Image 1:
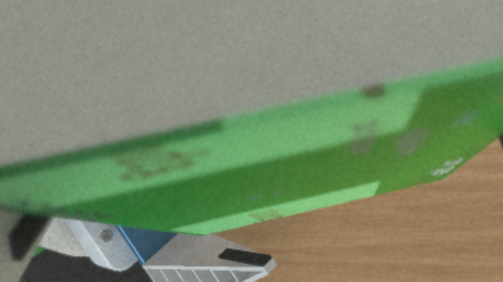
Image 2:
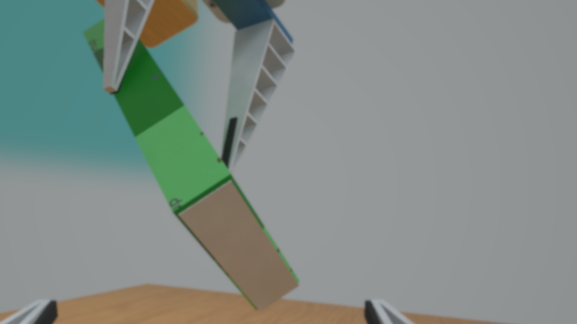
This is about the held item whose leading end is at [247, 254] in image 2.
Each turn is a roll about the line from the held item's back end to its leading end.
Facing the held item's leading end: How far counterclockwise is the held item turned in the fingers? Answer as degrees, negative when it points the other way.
-12
